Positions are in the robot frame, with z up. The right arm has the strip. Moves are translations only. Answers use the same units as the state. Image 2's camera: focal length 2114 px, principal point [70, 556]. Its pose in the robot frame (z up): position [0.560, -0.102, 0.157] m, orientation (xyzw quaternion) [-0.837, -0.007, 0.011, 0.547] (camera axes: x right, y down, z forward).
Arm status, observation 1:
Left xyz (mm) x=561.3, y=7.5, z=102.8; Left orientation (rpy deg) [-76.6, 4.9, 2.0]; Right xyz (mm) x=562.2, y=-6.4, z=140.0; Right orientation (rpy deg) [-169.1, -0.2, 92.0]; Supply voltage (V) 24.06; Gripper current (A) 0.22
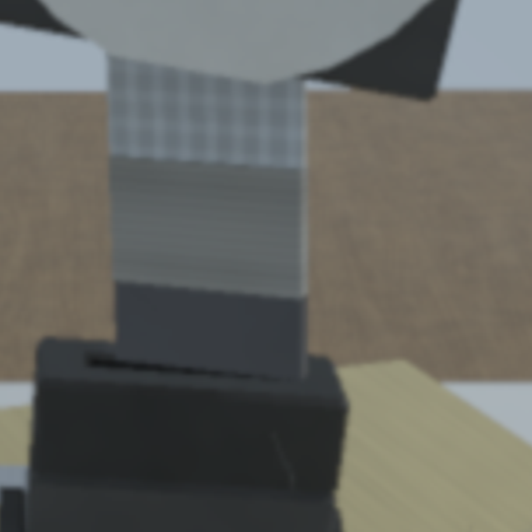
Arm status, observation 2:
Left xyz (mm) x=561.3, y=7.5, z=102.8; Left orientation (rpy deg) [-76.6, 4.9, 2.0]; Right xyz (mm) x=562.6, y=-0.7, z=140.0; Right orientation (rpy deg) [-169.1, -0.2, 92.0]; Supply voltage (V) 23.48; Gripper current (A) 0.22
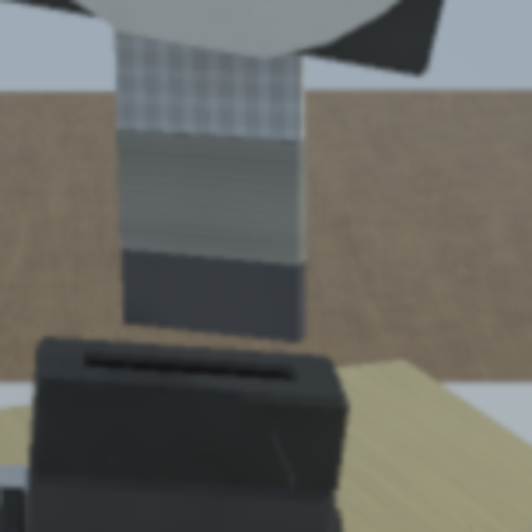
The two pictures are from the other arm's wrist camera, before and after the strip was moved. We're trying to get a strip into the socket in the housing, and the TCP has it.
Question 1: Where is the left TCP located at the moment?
x=561.3, y=7.5, z=102.8

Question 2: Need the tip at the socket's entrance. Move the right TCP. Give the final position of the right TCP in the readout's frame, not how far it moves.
x=561.5, y=0.7, z=137.6
